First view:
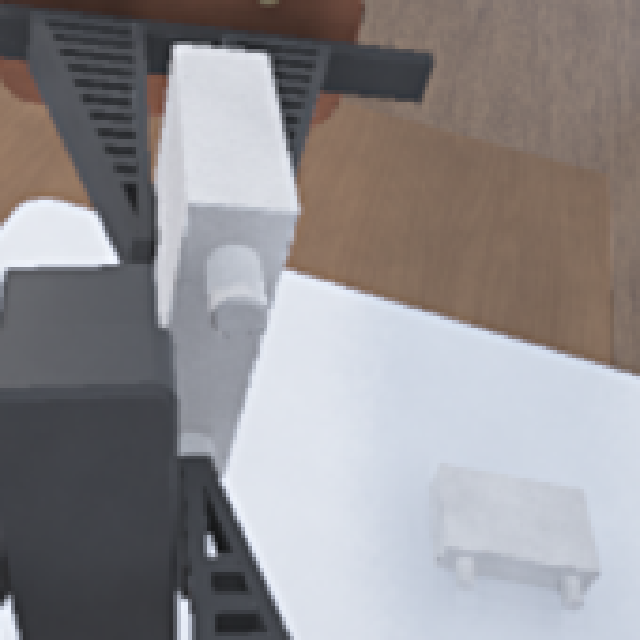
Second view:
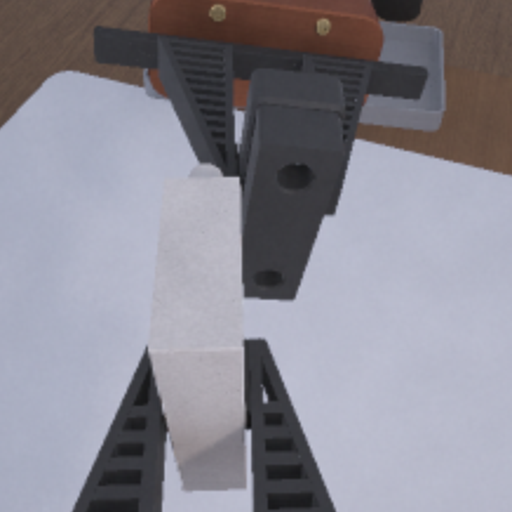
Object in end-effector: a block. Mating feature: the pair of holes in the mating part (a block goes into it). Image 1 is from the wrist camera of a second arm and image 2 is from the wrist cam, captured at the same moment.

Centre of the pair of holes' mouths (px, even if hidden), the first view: (94, 434)
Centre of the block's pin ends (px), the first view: (214, 419)
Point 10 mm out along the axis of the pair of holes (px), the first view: (95, 386)
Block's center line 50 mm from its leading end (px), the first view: (194, 204)
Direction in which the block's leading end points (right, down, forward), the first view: [0.05, 0.75, -0.65]
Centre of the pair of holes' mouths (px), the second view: (280, 235)
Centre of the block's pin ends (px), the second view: (211, 238)
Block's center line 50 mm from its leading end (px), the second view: (207, 426)
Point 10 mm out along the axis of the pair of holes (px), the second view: (281, 267)
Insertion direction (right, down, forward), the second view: [-0.03, -0.84, 0.54]
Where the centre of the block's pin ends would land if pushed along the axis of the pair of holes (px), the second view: (211, 230)
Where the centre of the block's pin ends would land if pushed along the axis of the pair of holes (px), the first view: (215, 431)
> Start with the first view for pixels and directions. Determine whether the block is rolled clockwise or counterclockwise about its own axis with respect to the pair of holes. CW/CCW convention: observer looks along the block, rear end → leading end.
Counterclockwise
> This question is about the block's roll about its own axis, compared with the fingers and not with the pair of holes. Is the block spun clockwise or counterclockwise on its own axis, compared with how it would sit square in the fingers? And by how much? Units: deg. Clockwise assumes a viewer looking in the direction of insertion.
0°
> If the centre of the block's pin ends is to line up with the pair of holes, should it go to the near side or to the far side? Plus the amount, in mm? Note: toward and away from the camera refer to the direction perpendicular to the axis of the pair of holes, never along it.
Near side, 0.4 mm
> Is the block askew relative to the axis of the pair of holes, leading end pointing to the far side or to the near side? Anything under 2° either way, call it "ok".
Far side
